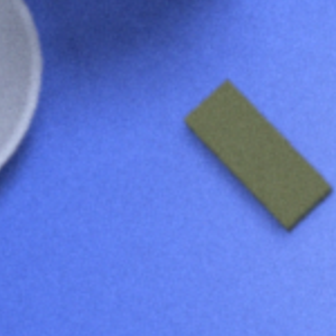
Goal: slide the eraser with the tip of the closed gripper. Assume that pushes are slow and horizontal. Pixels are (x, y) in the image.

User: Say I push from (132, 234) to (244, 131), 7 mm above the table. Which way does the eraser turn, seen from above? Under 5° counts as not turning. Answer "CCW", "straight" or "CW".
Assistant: CW
